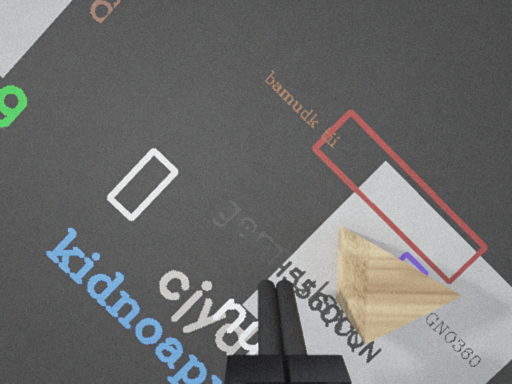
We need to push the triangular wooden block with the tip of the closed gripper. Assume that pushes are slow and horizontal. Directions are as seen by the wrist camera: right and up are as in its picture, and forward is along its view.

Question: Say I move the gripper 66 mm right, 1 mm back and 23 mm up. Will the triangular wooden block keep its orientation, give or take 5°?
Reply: No

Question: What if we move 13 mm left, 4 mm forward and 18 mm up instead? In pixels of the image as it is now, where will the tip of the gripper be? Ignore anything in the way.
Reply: (251, 251)

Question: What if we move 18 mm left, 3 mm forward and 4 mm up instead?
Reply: (241, 277)

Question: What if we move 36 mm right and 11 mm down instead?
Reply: (340, 306)
